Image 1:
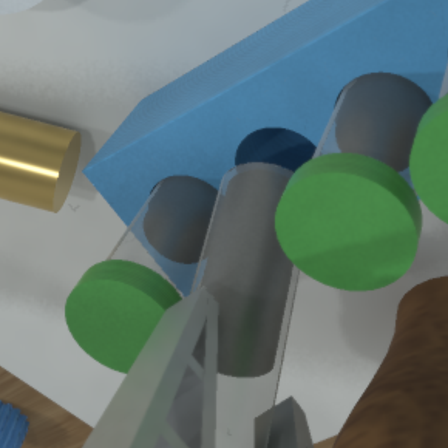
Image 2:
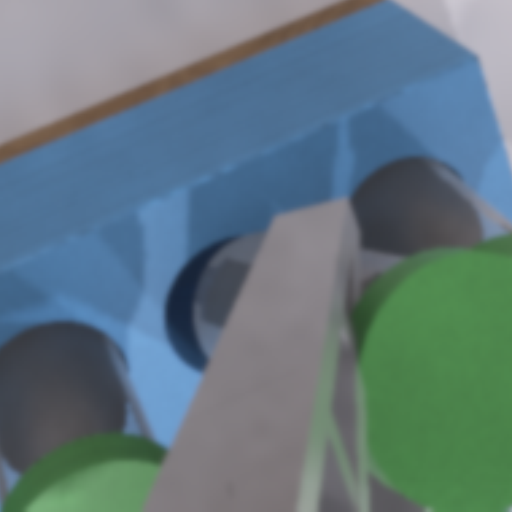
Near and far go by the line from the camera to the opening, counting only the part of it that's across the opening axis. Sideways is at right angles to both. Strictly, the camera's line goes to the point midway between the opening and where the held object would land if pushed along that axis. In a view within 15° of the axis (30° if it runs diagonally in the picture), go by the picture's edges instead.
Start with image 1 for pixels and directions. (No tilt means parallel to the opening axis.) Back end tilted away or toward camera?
away
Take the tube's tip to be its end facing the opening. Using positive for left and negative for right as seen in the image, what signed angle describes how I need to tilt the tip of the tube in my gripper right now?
-11°
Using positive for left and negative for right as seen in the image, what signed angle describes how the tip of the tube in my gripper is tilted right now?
11°
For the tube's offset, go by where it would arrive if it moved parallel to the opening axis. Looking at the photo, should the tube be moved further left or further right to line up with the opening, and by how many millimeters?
Further right, 1 mm
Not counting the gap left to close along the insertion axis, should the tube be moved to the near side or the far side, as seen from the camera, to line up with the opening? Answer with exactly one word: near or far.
near
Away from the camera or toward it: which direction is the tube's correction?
Toward the camera.
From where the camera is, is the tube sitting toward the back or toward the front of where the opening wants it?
back
